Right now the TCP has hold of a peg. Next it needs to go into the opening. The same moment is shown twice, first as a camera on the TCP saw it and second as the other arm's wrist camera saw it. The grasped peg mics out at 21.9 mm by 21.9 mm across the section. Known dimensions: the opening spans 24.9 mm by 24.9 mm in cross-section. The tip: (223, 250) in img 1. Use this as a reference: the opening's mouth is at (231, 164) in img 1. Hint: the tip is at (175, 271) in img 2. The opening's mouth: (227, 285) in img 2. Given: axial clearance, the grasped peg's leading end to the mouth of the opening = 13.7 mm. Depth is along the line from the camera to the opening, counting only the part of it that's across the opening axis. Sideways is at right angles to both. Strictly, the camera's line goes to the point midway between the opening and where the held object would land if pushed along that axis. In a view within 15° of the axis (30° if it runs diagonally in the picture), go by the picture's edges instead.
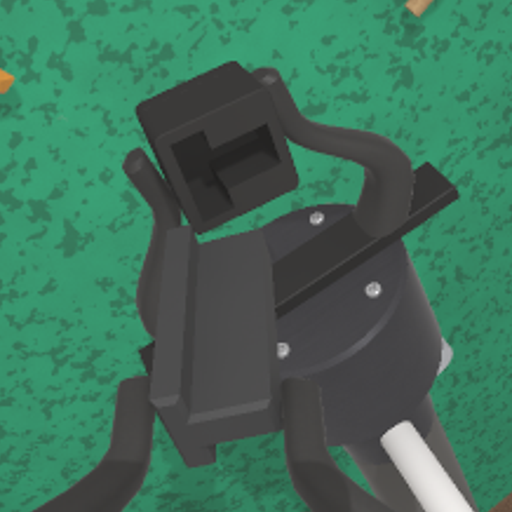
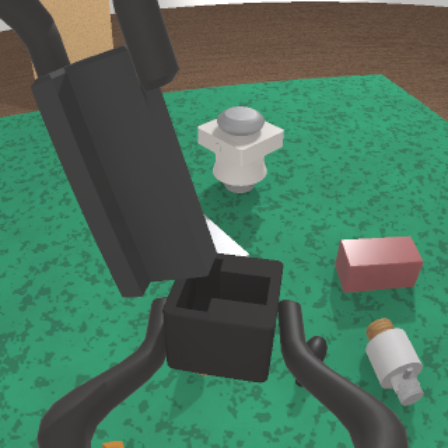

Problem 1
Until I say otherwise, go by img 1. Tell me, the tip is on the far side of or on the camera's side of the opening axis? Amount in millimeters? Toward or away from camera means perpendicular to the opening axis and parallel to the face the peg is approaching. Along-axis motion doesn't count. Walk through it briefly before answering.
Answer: Img 1: tip at (223, 250), opening at (231, 164)
Img 2: tip at (175, 271), opening at (227, 285)
Let g be the gap along the axis, d the offset away from img 1's camera, and s the offset to the right in img 1
s ≈ -13.9 mm
In img 1 it looks 15.9 mm out along the axis: 0.52 g + 0.85 d + 0.06 s = 15.9
In img 2 it looks 2.9 mm out along the axis: 0.76 g - 0.65 d + 0.01 s = 2.9
Solving: g = 13.7 mm, d = 11.3 mm
Answer: Far side, 11.3 mm
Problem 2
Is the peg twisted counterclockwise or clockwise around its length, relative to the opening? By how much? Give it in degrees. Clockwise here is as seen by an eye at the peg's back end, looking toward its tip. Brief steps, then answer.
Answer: Across its tip, its midline runs from (186, 260) to (261, 241)
Matched to the opening, that would run from (186, 260) to (260, 240)
So it's rolled about 2° clockwise
Answer: Clockwise, 2°
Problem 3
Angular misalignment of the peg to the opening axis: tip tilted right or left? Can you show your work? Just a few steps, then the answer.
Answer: Tip at (223, 250)
50 mm back along its center line: (222, 400)
If it were straight, that would be at (300, 378)
The difference has a component of 77.2 px left
At about 5.01 px/mm, that's 77.2 / 5.01 = 15.4 mm
Its back end leans asin(15.4 / 50) = 18° that way, so its tip points right
Answer: Right
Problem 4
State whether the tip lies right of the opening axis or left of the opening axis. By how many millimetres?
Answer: Left, 13.9 mm
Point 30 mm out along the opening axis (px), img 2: (230, 197)
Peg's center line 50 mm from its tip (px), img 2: (104, 88)
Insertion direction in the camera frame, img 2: [-0.03, 0.87, 0.49]
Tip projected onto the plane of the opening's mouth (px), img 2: (177, 309)
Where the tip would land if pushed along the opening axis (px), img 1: (207, 224)
